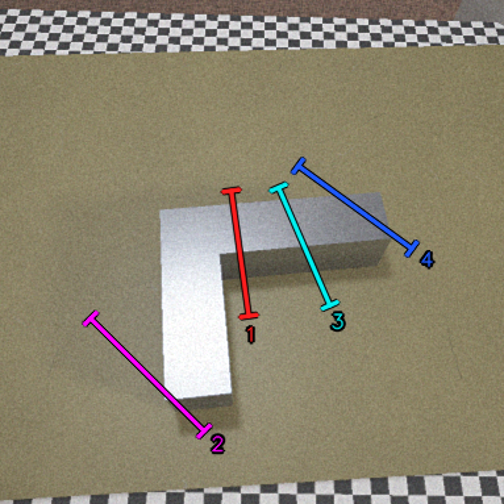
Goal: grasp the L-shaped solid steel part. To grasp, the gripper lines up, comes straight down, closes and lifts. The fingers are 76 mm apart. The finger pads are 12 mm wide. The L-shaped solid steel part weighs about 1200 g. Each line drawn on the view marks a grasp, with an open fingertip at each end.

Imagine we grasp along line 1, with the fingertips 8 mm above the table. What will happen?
It's held firmly, and lifts cleanly.
